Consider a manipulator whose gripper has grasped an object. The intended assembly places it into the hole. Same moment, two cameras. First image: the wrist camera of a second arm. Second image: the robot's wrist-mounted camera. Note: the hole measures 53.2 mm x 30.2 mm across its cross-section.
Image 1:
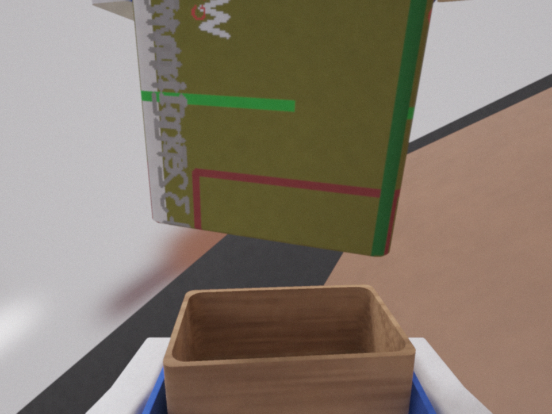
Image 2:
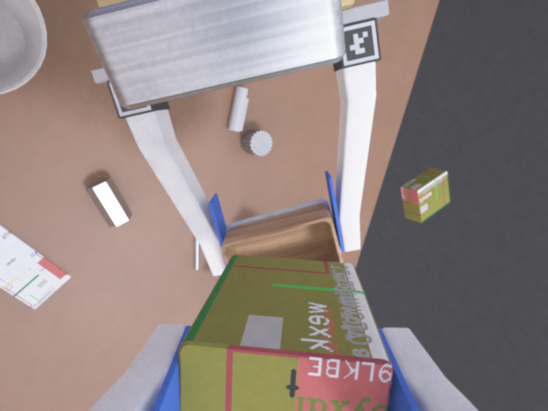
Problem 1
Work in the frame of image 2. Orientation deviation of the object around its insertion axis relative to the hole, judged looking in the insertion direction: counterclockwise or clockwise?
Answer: clockwise
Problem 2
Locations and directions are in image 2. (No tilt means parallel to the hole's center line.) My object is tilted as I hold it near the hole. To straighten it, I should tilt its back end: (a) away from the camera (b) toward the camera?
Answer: a
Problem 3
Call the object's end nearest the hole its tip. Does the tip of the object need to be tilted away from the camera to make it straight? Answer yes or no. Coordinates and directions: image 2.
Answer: no
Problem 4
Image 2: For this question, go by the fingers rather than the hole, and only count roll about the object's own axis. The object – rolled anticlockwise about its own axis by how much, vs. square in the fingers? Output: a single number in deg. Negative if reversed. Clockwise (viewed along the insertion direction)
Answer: -2
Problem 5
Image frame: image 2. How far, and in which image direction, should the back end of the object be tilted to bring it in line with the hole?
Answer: 3° to the right
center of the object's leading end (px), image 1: [276, 215]
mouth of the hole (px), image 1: [285, 317]
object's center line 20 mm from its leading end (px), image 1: [280, 131]
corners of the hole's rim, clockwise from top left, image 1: [190, 292], [368, 286], [411, 350], [168, 362]
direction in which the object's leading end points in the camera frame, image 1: [-0.04, 0.93, 0.36]
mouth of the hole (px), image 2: [283, 261]
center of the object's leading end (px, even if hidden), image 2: [290, 290]
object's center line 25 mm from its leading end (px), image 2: [287, 321]
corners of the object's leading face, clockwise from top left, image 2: [231, 255], [353, 264], [347, 325], [230, 314]
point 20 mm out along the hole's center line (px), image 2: [284, 281]
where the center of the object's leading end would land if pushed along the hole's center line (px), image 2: [288, 261]
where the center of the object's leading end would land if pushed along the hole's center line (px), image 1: [276, 316]
